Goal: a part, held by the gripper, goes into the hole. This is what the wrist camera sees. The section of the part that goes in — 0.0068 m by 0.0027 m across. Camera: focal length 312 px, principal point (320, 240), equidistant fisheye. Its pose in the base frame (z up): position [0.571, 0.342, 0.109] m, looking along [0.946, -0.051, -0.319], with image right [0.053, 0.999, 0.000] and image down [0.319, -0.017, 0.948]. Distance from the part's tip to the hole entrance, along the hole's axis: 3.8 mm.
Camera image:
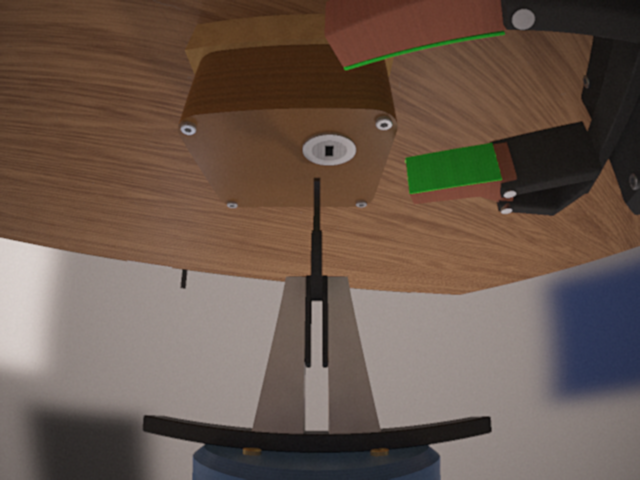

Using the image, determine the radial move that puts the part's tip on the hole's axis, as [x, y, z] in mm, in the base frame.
[-13.7, 5.2, 0.0]
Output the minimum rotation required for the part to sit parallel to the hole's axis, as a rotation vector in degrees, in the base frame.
[0, 0, 0]
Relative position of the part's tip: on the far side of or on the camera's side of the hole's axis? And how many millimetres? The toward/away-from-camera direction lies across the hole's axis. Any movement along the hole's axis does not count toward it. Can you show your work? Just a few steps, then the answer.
Tip at (317, 178), hole at (329, 151)
Gap along the axis ≈ 3.8 mm
Pushed straight in, it lands at (317, 170)
Its miss has a component of 19.6 px away from the camera
Scale that way ≈ 1.42 px/mm
Offset = 19.6 / 1.42 = 13.8 mm
=> Far side, 13.8 mm
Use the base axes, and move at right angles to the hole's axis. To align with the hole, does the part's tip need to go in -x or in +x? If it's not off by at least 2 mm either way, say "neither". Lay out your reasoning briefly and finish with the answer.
Move right ≈ 4.6 mm, along [0.04, 1.00, 0.00]
Move away from the camera ≈ -13.9 mm, along [1.00, -0.04, 0.00]
x: 4.6 × 0.04 + -13.9 × 1.0 = -13.7 mm
=> -x
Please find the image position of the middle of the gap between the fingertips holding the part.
(316, 281)
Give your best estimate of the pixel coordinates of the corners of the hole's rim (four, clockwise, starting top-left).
(325, 145), (333, 145), (333, 156), (324, 156)
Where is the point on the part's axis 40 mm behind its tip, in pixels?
(316, 279)
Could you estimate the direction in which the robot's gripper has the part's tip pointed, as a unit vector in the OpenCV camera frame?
[0.00, -0.95, 0.32]
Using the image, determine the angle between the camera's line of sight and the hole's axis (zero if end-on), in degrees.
55°
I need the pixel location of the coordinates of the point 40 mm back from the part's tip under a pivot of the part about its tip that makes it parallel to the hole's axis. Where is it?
(316, 279)
